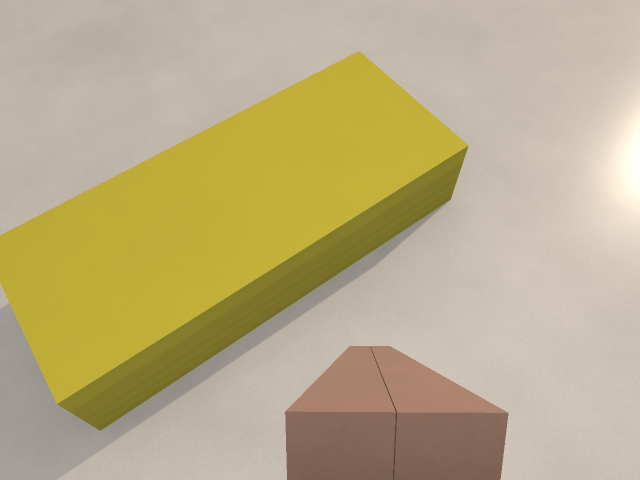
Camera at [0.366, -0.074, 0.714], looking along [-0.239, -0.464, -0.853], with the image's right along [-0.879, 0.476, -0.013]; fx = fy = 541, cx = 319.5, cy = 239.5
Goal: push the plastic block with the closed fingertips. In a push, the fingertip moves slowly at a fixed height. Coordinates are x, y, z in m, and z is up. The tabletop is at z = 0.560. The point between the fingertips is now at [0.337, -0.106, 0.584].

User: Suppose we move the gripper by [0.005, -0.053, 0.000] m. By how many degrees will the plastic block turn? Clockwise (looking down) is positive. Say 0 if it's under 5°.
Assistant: 0
